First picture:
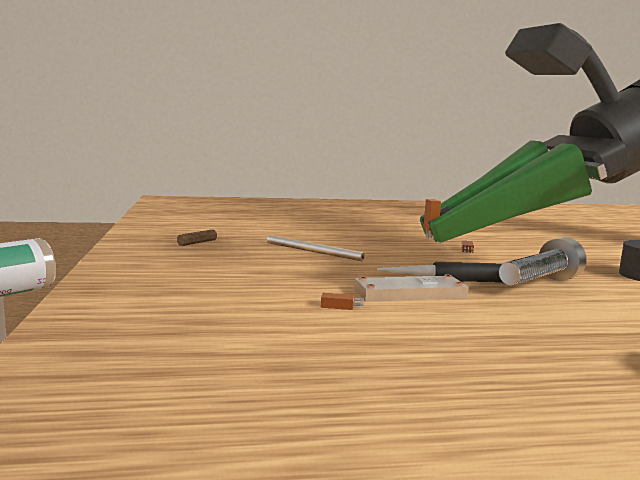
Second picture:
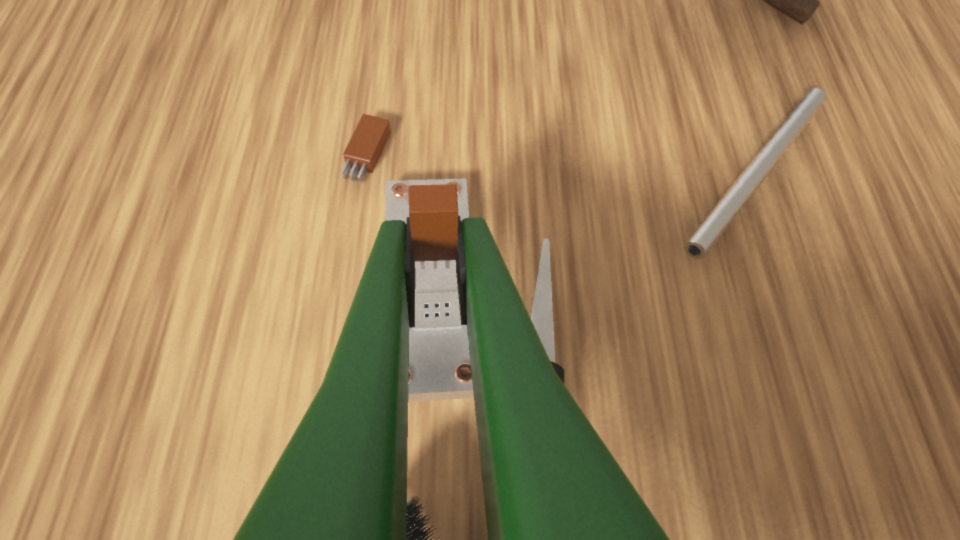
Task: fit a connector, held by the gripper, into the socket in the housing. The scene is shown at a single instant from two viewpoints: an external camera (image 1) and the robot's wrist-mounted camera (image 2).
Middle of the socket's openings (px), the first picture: (426, 279)
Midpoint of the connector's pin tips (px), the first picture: (430, 238)
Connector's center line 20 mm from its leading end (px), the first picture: (432, 213)
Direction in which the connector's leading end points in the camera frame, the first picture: [-0.04, 0.98, 0.21]
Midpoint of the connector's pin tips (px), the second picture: (435, 261)
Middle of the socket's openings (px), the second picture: (436, 309)
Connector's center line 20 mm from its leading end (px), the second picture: (433, 223)
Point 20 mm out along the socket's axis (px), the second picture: (435, 283)
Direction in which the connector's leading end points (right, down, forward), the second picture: [-0.06, 0.47, 0.88]
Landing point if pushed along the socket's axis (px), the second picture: (437, 309)
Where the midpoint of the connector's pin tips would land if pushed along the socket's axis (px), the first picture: (426, 279)
